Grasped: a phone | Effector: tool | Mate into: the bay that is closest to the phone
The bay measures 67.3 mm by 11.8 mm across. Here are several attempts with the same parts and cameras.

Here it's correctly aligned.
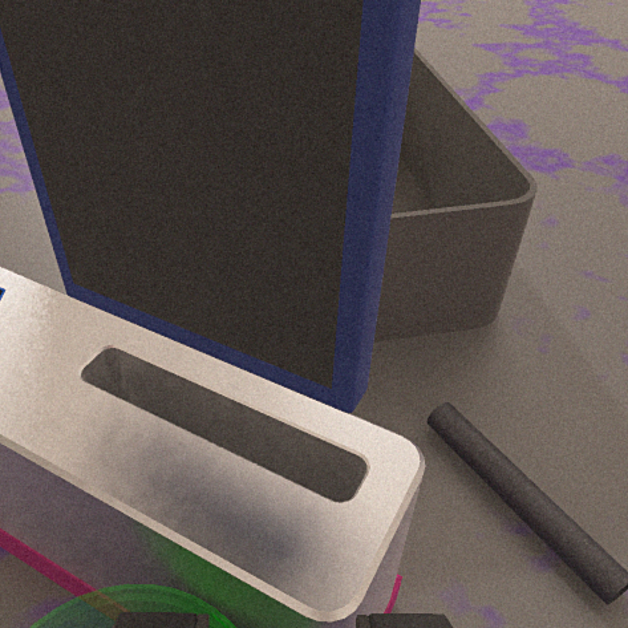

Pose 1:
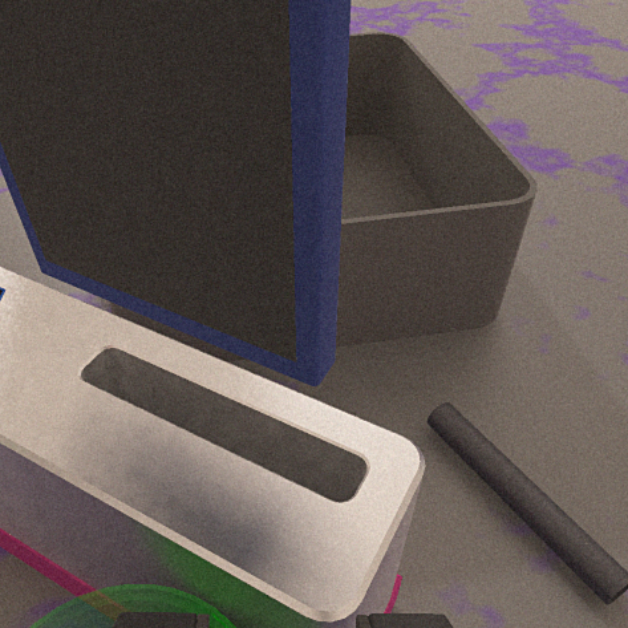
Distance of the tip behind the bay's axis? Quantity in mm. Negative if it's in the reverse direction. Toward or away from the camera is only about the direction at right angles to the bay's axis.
4
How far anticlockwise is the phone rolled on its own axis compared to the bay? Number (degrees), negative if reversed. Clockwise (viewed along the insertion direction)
0
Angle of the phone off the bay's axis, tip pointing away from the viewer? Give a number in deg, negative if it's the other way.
3
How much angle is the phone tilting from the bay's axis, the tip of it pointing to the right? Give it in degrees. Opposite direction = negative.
2
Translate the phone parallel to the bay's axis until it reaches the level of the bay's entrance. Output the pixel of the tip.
x=189, y=403

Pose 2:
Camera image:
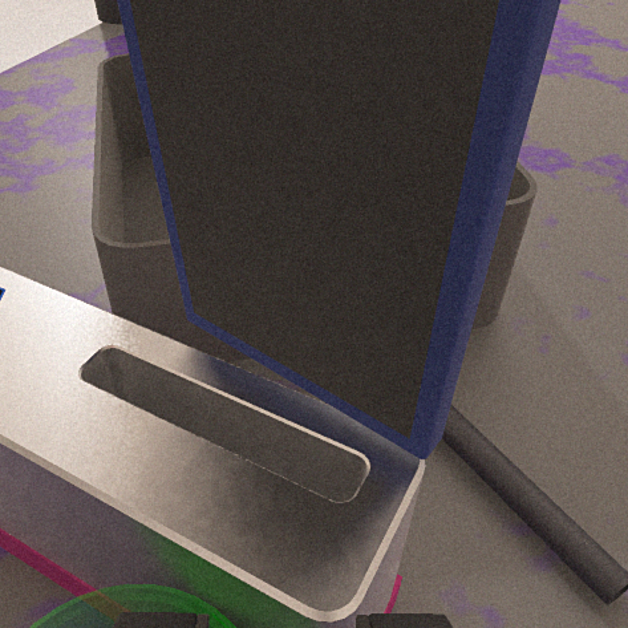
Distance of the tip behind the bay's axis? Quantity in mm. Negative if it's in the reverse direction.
8
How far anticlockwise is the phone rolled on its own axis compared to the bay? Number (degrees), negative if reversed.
-9
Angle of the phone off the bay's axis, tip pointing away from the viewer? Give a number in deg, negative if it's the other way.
5
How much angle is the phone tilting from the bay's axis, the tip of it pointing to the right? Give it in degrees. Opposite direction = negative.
3
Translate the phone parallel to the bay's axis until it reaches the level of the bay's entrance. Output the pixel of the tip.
x=302, y=384

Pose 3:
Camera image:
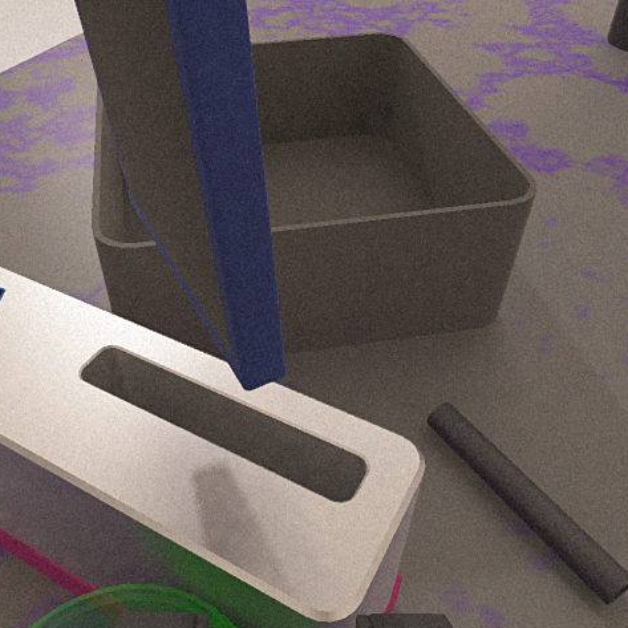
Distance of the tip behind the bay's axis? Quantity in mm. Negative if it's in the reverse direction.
10
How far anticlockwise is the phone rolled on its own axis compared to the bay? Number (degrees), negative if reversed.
-35
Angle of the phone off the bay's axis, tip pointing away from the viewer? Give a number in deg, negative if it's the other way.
1
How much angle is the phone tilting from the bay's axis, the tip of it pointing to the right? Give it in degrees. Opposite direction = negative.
5
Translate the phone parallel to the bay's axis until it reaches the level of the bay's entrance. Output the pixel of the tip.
x=208, y=379

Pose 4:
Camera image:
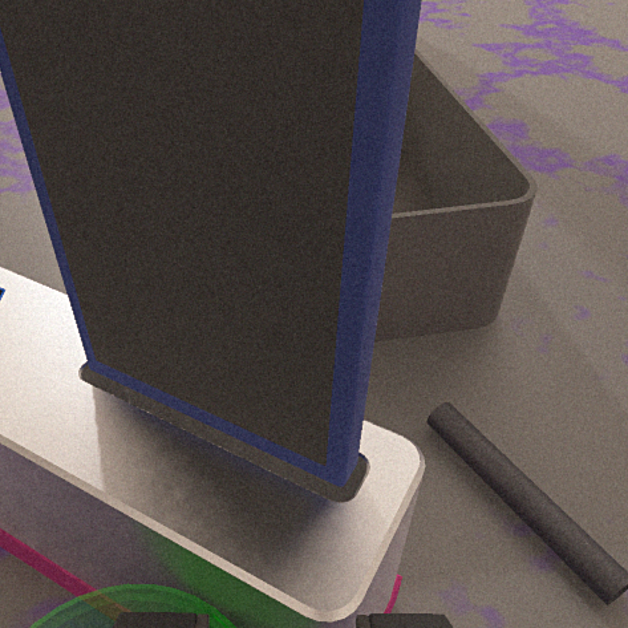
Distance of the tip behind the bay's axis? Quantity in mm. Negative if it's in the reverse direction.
0
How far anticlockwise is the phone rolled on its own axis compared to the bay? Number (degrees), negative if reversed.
0
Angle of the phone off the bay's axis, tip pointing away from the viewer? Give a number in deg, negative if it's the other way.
0
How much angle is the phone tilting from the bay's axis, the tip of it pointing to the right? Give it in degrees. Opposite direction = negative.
0
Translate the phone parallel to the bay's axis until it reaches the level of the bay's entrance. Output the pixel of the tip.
x=213, y=414

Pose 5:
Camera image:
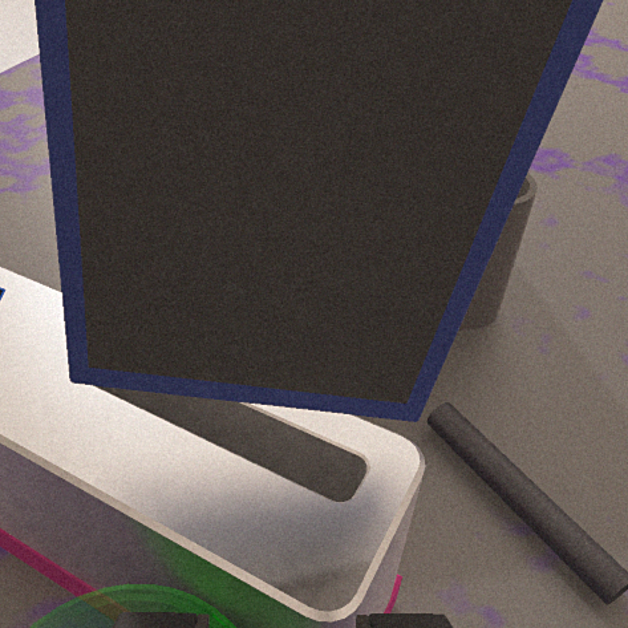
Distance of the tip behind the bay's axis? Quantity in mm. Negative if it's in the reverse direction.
-9
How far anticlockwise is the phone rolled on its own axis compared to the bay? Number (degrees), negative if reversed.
29
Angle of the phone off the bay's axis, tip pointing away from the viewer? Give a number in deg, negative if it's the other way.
-2
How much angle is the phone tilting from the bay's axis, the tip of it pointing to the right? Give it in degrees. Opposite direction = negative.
-9
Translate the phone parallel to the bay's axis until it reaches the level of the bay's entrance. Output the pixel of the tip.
x=250, y=446

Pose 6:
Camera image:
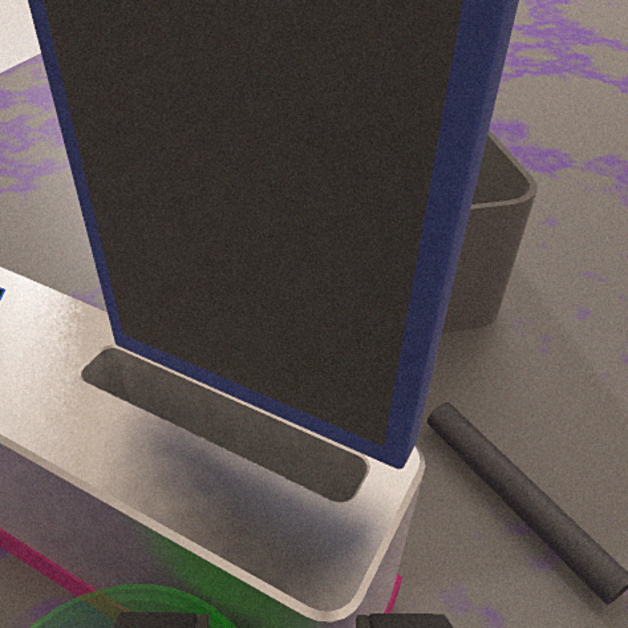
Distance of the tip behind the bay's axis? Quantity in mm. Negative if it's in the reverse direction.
-5
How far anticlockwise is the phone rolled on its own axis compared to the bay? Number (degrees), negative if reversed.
0
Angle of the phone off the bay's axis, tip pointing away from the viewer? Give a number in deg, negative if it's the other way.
0
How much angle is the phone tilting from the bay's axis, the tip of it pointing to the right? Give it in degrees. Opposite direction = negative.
0
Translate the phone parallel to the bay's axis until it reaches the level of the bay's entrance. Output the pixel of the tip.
x=255, y=431
